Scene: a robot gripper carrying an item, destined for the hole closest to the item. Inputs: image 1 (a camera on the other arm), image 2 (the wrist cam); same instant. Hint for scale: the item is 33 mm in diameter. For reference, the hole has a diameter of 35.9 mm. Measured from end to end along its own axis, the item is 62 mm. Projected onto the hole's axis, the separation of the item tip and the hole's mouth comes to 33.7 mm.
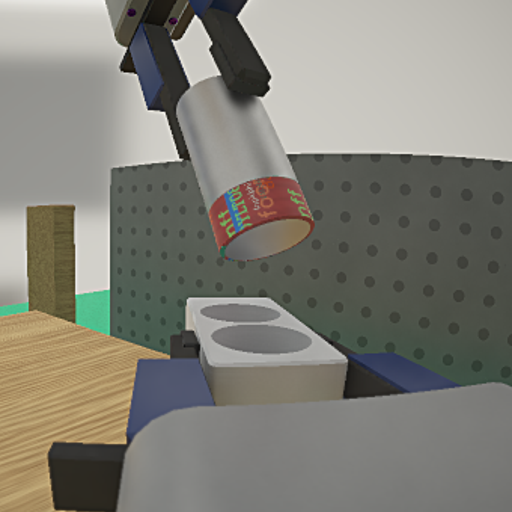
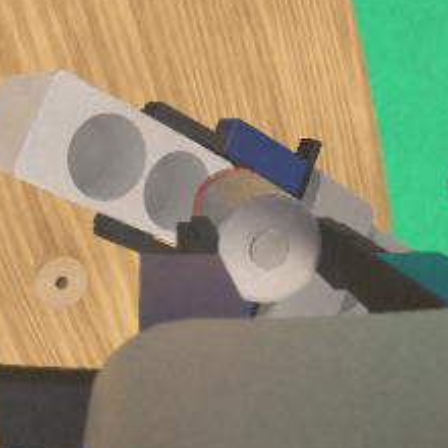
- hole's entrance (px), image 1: (261, 337)
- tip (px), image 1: (268, 241)
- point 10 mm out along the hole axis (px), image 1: (263, 309)
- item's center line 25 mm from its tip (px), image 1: (245, 177)
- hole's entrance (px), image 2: (178, 191)
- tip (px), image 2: (233, 209)
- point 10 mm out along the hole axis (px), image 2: (192, 195)
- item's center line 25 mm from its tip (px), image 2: (245, 222)
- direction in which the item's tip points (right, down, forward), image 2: [0.00, -0.14, 0.99]
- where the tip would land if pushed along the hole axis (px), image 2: (184, 195)
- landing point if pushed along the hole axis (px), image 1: (263, 340)
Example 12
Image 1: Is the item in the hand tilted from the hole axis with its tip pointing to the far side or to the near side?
near side
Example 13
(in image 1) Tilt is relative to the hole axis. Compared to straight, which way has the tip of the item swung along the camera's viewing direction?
Toward the camera
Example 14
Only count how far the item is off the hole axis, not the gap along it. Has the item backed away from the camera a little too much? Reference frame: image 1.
No
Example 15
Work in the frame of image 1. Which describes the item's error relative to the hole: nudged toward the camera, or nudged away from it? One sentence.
It's nudged toward the camera.
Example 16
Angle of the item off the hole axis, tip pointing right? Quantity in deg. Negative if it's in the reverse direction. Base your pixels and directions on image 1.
19.1
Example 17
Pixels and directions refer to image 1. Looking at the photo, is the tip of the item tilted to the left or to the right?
To the right.
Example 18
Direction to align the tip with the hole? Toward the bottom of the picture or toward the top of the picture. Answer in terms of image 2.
up
